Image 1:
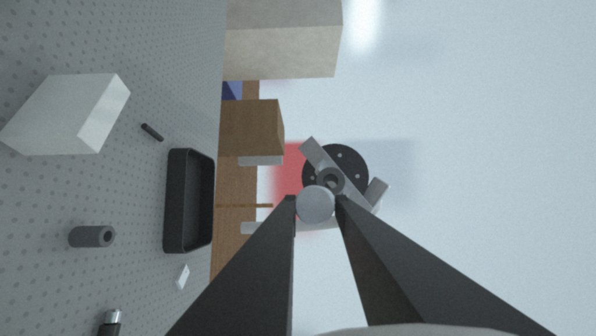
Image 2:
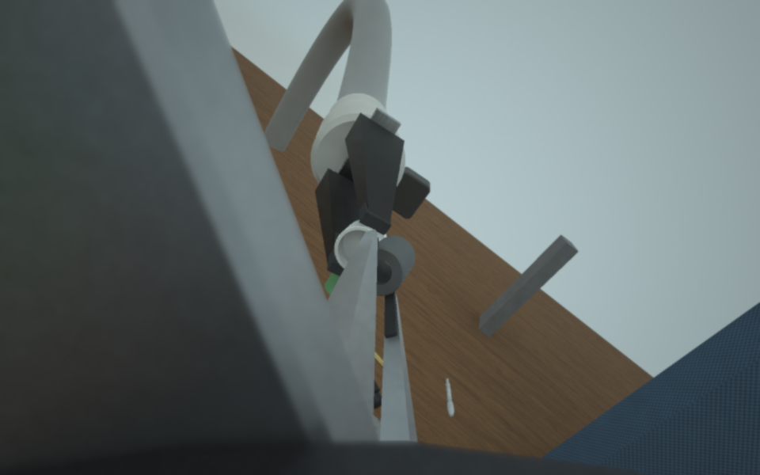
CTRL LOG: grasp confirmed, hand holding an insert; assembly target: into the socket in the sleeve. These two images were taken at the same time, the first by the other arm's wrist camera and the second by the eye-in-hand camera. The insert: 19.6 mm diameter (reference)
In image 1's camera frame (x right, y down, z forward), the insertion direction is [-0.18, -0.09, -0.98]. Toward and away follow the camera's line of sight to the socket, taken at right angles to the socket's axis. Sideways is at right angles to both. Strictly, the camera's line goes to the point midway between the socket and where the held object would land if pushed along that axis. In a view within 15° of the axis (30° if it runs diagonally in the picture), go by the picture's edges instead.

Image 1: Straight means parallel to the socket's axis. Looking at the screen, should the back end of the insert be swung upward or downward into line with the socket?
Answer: upward

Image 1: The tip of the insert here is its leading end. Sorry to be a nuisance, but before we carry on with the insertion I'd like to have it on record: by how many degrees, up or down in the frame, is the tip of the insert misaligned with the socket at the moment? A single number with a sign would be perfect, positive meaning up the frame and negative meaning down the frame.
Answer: +8°

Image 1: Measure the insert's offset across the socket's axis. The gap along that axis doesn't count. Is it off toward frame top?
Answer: Yes

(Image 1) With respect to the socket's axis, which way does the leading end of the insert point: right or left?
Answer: right

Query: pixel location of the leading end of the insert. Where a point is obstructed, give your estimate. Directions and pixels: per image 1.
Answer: (330, 180)

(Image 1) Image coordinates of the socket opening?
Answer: (318, 203)

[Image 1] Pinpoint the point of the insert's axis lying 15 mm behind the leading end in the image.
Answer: (330, 184)

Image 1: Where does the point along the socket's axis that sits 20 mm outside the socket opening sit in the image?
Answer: (320, 202)

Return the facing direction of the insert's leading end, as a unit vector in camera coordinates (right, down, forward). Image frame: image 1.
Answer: [-0.13, -0.23, -0.96]

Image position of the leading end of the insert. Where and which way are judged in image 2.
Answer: (394, 256)

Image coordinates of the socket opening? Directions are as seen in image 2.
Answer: (358, 250)

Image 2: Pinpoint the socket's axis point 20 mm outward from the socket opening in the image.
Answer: (350, 261)

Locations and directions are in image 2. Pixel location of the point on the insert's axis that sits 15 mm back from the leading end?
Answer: (386, 263)

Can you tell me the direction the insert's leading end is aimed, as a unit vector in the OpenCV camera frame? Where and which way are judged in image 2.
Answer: [0.25, -0.16, 0.95]

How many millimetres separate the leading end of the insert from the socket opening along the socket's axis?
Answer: 2 mm

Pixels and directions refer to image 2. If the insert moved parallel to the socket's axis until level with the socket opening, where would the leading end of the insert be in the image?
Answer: (394, 255)

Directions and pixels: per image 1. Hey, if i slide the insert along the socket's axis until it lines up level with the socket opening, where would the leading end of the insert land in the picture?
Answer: (330, 180)

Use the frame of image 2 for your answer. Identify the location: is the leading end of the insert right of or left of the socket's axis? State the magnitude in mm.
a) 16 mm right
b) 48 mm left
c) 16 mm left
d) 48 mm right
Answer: a

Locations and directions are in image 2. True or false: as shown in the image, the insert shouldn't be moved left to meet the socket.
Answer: False
